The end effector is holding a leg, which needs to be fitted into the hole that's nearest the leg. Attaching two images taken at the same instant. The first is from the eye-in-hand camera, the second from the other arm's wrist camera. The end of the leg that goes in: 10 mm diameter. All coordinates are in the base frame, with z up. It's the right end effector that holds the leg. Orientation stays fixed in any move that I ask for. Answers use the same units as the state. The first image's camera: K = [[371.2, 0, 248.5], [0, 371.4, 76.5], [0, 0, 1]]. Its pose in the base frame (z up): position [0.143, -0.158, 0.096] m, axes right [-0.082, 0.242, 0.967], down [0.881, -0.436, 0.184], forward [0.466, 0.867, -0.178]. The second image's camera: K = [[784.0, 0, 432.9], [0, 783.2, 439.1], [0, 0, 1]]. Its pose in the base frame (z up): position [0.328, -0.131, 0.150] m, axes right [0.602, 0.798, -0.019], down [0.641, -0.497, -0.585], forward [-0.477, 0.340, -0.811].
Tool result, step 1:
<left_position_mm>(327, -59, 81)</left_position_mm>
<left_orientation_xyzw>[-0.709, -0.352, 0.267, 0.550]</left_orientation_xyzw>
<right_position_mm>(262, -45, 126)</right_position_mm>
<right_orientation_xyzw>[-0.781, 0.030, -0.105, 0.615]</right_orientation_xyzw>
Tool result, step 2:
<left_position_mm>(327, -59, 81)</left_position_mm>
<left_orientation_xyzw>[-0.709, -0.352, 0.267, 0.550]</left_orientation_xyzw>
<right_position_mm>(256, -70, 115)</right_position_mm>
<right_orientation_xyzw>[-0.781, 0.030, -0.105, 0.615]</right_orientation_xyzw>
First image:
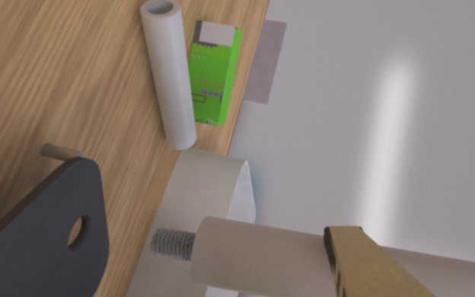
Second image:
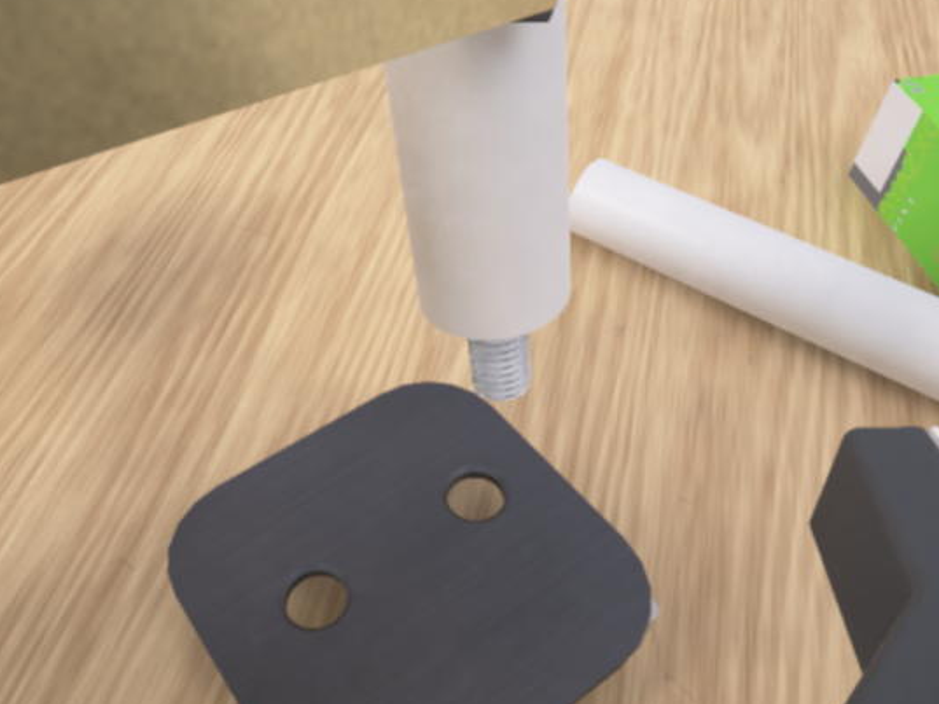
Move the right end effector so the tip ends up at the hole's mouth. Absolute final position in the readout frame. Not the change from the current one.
(257, -75, 86)
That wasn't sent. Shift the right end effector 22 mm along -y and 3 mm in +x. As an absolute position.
(259, -92, 115)
